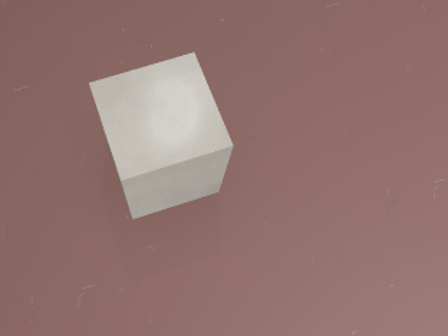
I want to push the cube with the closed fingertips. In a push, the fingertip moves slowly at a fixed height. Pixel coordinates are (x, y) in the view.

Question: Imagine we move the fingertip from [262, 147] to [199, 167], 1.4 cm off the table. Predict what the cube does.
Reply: It slides, and turns clockwise by about 30° (seen from above).
